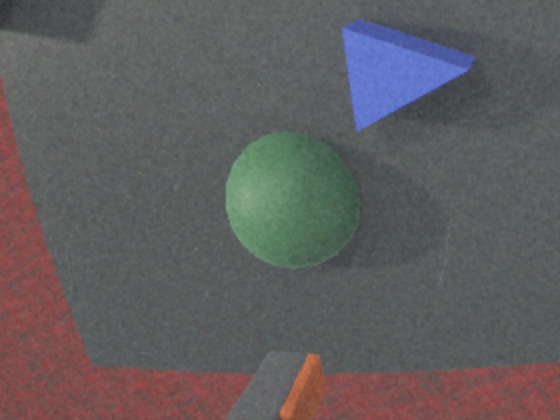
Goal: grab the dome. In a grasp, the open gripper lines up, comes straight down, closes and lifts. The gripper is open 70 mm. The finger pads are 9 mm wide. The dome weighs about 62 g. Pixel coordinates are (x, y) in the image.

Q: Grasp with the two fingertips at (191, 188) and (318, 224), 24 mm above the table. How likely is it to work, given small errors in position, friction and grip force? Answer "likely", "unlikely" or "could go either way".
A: unlikely
